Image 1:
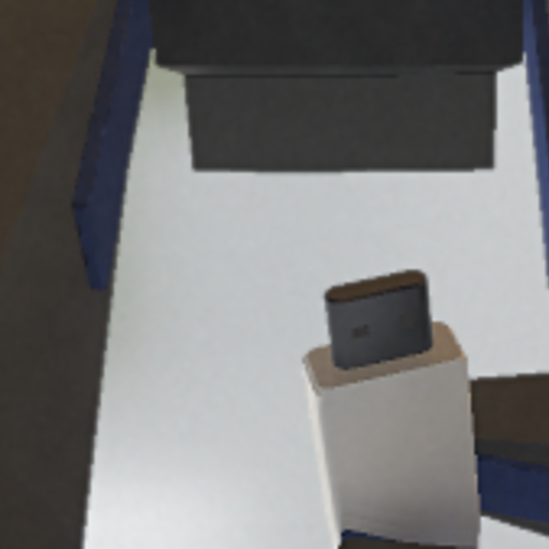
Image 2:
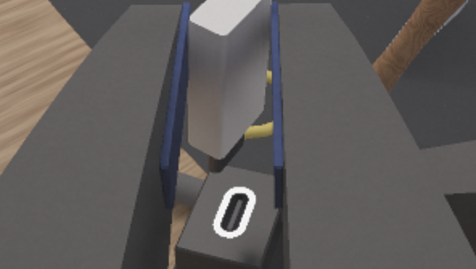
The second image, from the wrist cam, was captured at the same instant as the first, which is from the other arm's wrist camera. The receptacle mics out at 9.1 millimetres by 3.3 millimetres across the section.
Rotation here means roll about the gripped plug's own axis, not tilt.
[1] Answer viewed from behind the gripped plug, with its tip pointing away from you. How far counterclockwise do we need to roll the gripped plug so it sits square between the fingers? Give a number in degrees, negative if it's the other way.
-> 31
